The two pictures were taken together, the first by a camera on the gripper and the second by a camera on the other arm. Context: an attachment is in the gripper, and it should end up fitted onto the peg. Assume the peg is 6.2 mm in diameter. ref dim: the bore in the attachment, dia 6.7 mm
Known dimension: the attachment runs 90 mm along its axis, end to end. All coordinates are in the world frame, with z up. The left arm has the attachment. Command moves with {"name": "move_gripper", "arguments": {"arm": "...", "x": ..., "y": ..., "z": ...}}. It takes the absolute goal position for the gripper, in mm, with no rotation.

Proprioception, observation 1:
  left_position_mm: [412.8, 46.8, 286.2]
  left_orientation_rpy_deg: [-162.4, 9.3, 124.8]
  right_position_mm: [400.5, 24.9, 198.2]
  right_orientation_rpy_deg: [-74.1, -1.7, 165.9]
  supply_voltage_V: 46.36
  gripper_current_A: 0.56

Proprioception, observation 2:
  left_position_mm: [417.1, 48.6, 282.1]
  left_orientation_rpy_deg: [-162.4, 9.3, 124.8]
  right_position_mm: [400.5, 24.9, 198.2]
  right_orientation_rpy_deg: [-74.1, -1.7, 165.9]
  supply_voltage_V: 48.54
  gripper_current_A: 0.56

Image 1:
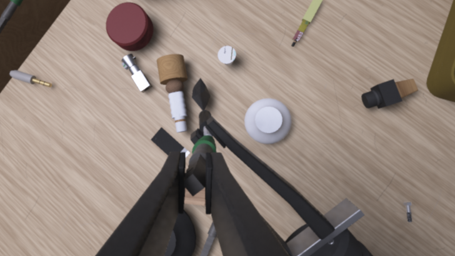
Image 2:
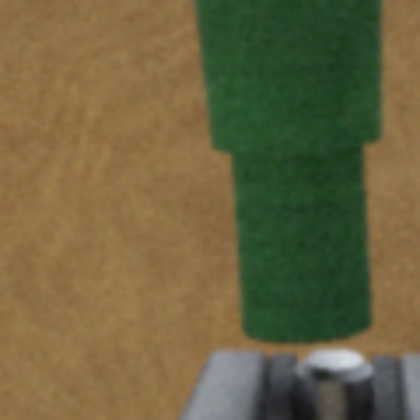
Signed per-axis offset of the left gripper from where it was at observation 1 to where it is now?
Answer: [4.3, 1.8, -4.1]
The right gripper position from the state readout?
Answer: [400.5, 24.9, 198.2]
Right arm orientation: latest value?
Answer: [-74.1, -1.7, 165.9]
